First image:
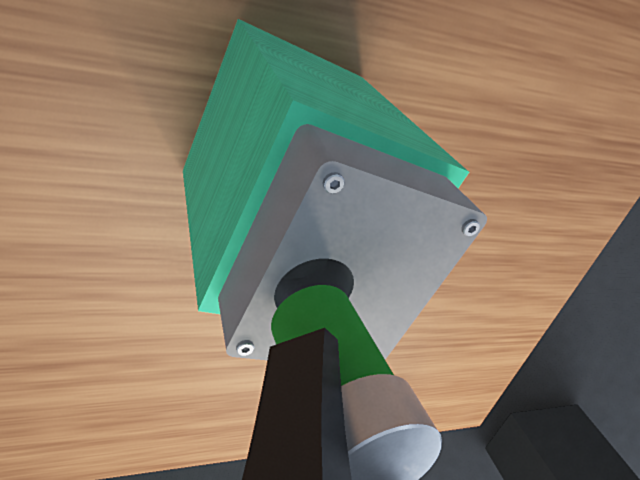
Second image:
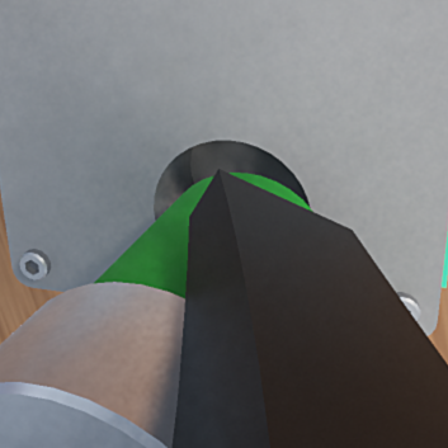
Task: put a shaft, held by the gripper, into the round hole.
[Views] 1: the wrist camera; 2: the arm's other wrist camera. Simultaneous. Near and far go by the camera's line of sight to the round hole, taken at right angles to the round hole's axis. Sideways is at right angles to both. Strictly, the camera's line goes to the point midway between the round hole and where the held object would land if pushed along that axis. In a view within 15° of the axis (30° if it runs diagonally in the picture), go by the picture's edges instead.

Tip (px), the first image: (311, 318)
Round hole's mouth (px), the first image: (314, 291)
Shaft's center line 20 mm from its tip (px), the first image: (335, 368)
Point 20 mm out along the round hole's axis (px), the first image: (334, 338)
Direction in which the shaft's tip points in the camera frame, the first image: [-0.33, -0.54, 0.77]
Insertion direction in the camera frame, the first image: [-0.28, -0.58, 0.77]
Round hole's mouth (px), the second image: (229, 217)
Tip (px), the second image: (244, 254)
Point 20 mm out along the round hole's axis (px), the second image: (195, 283)
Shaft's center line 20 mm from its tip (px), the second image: (199, 330)
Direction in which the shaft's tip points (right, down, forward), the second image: [0.32, -0.27, 0.91]
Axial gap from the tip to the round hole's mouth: 8.2 mm
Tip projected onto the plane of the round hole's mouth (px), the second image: (254, 229)
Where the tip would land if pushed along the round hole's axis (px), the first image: (304, 299)
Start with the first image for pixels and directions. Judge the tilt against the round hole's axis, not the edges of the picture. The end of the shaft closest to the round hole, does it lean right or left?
It leans left.
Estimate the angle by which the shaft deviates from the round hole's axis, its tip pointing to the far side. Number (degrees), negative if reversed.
1
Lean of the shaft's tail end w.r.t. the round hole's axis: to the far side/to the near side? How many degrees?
1 degree to the near side
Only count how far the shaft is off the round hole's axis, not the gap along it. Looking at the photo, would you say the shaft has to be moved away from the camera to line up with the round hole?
No
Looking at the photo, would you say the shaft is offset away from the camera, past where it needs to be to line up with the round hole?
Yes
